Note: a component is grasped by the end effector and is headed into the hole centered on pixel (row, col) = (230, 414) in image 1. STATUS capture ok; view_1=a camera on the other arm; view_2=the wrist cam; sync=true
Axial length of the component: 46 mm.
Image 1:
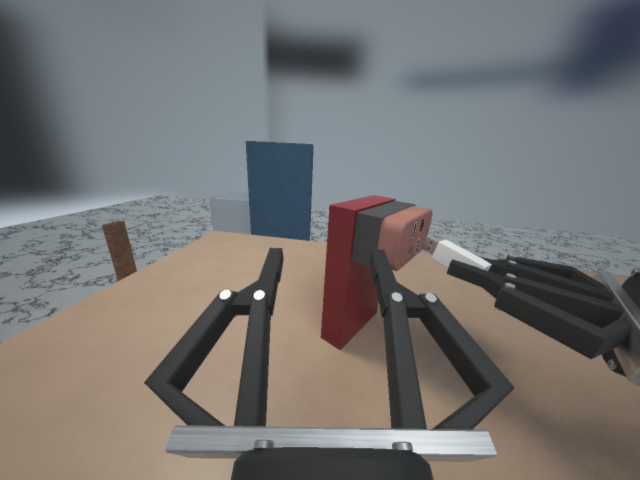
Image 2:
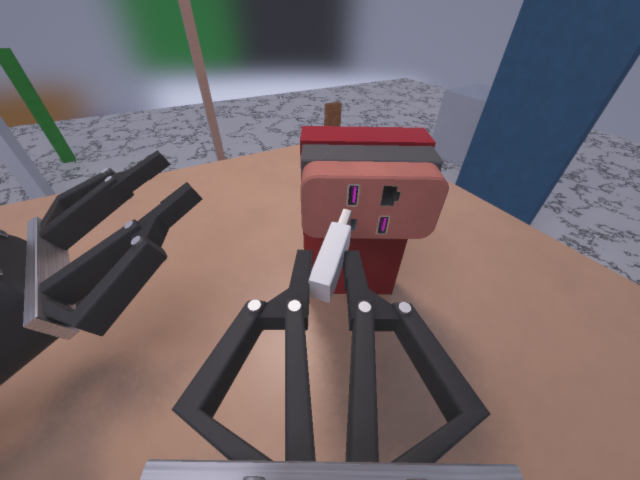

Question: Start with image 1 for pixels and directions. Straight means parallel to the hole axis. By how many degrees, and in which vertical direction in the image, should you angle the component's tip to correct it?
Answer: 15° down
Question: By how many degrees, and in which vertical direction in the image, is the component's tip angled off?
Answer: 15° up
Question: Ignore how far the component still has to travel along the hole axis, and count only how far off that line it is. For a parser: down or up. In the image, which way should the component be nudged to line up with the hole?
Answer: up
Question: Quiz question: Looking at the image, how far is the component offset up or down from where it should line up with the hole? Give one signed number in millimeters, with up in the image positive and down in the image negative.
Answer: -7.1 mm
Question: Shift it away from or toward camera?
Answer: Away
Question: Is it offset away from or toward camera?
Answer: Toward
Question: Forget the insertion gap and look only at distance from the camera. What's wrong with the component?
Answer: Too close to the camera.
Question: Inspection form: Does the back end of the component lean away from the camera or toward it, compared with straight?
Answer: The back end leans 14° toward the camera.
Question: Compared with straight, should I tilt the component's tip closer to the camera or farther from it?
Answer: Closer to the camera.
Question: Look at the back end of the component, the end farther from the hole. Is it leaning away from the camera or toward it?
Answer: Toward it
